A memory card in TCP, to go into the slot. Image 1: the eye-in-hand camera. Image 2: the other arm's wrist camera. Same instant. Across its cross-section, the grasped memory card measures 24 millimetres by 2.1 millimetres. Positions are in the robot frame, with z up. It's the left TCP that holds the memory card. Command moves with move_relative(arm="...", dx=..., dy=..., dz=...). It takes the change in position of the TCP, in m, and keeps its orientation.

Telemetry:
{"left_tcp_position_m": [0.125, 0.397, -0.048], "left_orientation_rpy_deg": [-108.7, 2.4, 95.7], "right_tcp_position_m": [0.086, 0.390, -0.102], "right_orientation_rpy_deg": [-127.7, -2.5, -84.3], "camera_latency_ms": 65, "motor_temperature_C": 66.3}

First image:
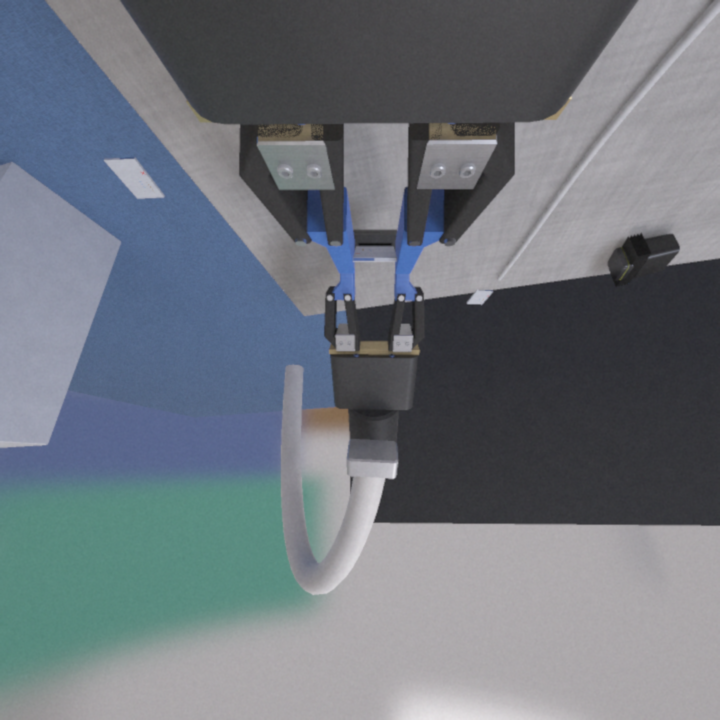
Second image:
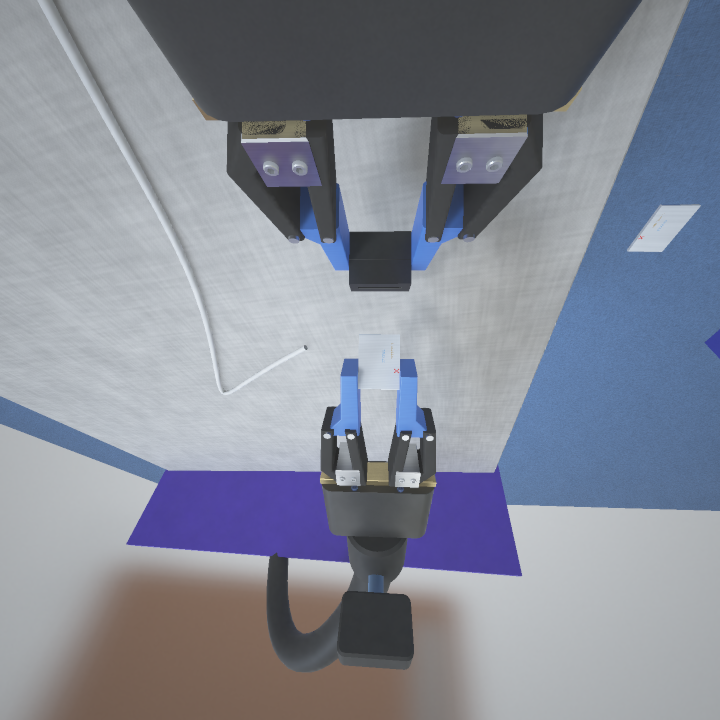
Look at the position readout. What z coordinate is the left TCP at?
-0.048 m
